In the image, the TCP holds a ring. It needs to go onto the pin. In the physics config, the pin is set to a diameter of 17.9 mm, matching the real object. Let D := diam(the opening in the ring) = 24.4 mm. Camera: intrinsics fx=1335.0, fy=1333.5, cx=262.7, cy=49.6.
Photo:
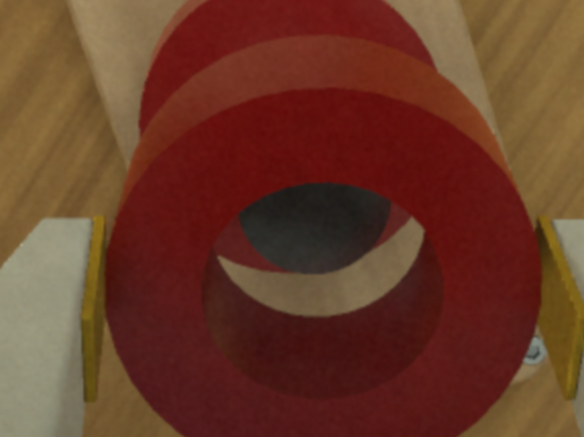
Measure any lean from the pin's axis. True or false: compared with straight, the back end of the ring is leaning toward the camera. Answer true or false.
false

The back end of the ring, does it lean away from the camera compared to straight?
Yes

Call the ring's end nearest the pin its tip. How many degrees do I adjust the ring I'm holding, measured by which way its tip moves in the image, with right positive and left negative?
-5°

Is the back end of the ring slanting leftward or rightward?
It slants leftward.

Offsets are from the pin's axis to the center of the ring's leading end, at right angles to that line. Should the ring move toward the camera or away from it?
toward

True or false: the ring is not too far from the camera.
False
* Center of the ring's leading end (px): [317, 220]
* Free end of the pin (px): [314, 200]
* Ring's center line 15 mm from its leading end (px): [321, 283]
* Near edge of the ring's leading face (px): [265, 41]
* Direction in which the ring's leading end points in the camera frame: [0.01, -0.31, 0.95]
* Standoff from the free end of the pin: 4.2 mm
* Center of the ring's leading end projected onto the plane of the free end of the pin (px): [314, 209]
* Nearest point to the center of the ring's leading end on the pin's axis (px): [317, 211]
